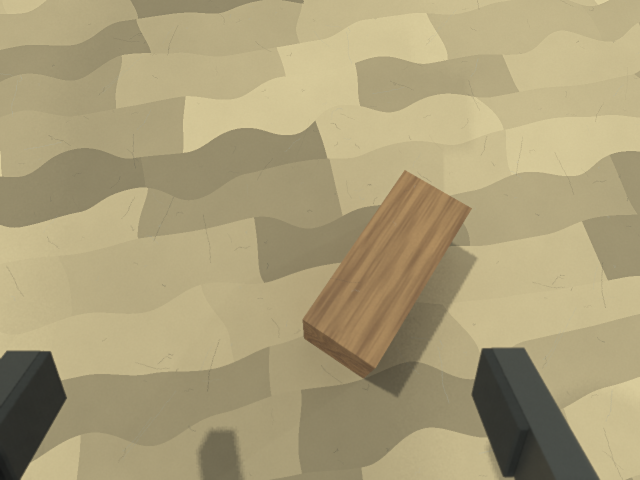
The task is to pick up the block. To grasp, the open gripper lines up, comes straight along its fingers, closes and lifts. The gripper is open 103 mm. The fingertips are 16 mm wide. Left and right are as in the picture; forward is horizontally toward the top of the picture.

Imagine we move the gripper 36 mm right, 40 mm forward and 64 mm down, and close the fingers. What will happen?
It's held firmly, and lifts cleanly.

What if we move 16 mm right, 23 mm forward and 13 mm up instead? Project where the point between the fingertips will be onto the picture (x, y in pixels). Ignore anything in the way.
[337, 271]

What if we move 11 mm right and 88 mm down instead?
[311, 393]

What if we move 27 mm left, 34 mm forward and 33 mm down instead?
[202, 277]

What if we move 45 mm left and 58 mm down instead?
[156, 388]

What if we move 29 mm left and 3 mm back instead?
[150, 383]

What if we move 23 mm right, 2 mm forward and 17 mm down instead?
[354, 372]

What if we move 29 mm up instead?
[258, 357]

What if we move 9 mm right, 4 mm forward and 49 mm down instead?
[307, 376]
